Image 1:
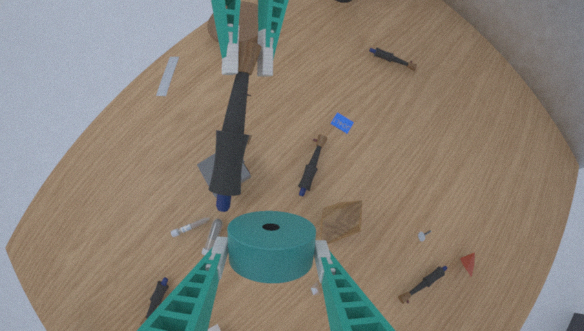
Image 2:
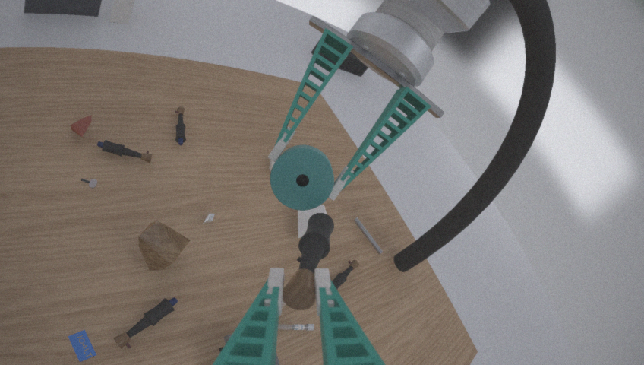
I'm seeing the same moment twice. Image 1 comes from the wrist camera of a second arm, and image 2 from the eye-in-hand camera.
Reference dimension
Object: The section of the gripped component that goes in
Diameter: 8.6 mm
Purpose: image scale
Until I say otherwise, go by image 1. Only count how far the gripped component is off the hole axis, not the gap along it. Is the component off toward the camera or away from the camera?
away from the camera

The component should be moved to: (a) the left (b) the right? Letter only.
b

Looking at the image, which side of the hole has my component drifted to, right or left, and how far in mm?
Left, 27.1 mm

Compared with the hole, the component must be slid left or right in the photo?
Right

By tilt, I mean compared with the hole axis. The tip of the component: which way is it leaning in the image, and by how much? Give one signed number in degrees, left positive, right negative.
7.2°

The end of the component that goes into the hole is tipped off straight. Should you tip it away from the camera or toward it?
away

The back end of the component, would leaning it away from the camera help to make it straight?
No

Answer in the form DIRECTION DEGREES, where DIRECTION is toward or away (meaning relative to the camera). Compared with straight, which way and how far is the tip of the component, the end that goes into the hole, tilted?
toward 3.5
